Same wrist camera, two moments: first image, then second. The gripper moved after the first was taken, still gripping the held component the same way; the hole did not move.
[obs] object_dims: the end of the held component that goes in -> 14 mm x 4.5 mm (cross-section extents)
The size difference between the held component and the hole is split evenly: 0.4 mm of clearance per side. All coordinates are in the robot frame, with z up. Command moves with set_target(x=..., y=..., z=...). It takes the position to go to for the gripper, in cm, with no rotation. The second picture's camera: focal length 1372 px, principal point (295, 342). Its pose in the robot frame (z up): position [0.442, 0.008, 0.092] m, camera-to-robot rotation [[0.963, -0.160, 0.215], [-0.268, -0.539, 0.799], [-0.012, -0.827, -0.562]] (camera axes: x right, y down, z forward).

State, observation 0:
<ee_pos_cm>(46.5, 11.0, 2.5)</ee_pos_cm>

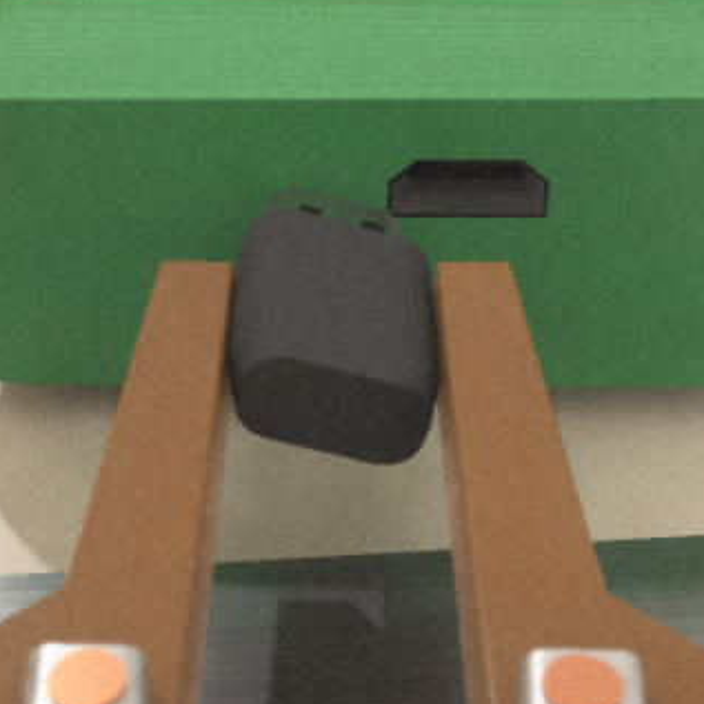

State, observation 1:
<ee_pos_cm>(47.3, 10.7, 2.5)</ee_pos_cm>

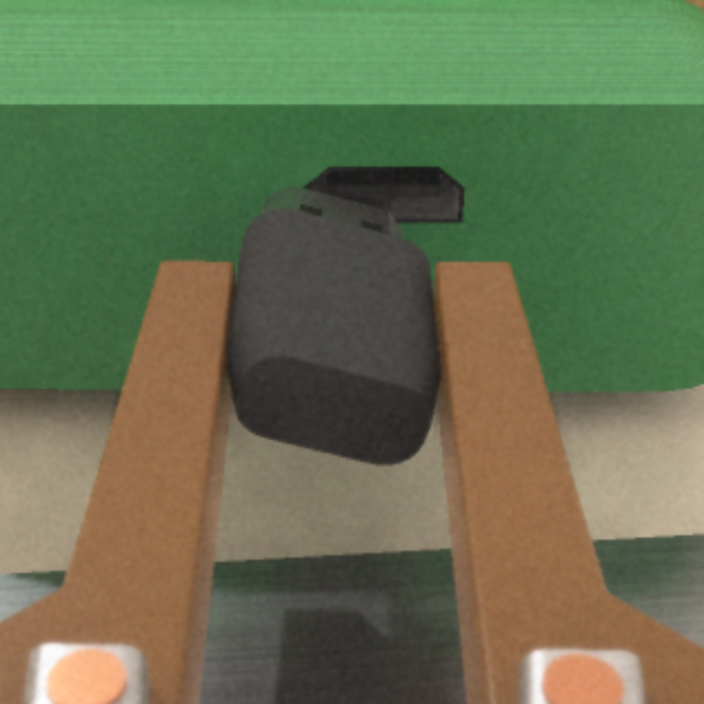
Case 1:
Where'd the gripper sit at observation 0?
(46.5, 11.0, 2.5)
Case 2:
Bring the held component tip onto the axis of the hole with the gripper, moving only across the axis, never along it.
set_target(x=47.8, y=10.6, z=2.7)
